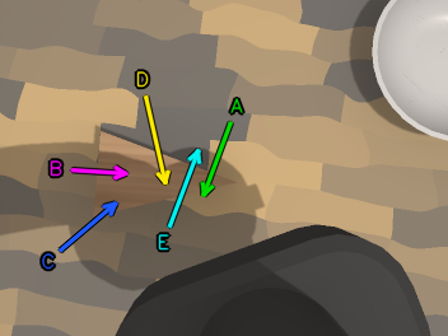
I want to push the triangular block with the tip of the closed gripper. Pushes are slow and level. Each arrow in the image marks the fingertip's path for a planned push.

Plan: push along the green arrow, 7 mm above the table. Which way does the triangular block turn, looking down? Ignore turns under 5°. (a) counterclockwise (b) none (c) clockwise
c
